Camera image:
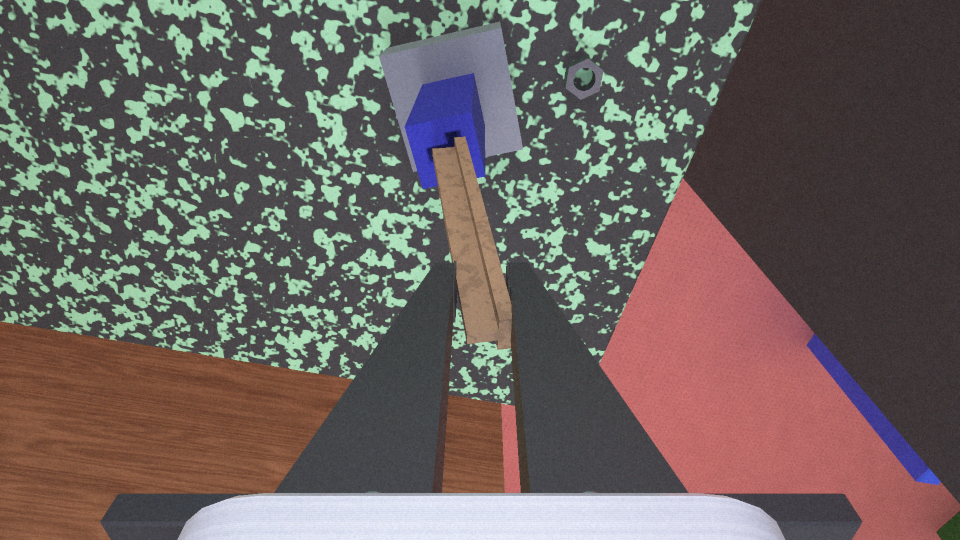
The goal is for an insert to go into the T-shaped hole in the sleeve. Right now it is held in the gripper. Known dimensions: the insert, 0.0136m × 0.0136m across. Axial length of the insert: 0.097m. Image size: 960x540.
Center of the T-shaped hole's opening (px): [446, 152]
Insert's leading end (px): [449, 152]
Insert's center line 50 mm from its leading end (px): [466, 230]
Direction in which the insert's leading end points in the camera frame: [-0.16, -0.69, 0.70]
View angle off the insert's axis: 33°
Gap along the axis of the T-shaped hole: 2.8 mm
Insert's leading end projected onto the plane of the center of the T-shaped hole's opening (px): [449, 150]
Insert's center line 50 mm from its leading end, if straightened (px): [440, 202]
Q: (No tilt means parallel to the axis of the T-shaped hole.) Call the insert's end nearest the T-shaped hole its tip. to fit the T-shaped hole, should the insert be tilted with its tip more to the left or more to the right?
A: right
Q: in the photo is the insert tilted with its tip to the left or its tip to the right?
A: left
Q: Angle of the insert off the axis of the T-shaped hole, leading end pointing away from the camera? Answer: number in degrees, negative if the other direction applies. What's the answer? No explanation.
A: -11
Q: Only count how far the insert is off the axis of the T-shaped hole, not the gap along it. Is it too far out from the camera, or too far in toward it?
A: Too far in toward the camera, 1.2 mm.
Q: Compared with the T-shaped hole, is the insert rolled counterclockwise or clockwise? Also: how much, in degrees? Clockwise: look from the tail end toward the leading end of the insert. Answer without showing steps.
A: Clockwise, 12°
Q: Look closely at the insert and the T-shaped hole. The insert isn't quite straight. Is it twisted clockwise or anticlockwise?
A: clockwise
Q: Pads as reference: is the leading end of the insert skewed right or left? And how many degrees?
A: Left, 9°
